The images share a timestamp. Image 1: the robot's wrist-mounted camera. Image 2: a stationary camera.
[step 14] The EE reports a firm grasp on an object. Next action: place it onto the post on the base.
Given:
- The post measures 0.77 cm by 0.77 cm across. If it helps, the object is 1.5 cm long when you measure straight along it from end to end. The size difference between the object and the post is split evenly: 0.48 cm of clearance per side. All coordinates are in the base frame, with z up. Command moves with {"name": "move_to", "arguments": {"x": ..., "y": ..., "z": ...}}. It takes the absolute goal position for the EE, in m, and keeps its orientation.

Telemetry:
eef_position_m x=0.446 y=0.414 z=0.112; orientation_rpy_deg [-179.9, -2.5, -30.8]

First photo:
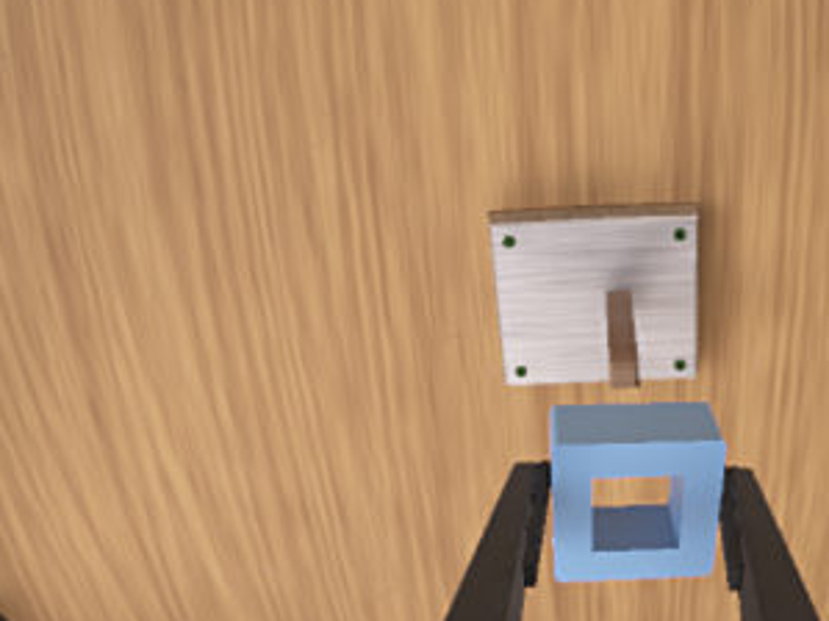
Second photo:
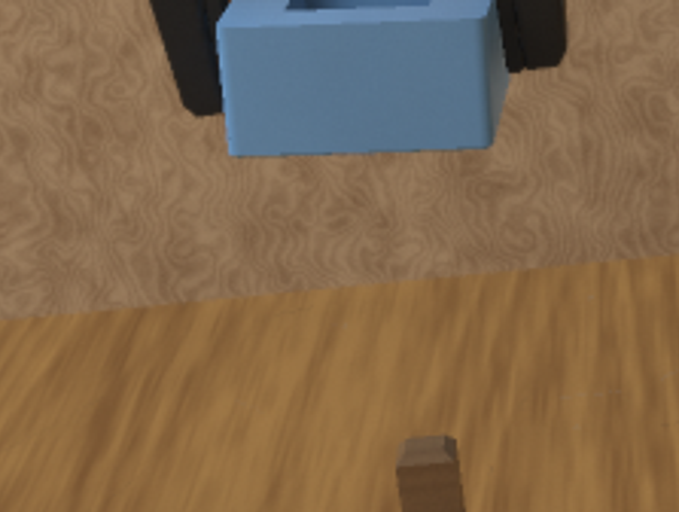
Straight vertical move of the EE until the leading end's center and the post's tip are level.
{"name": "move_to", "arguments": {"x": 0.446, "y": 0.414, "z": 0.069}}
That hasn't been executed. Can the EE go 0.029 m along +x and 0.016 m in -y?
{"name": "move_to", "arguments": {"x": 0.475, "y": 0.398, "z": 0.112}}
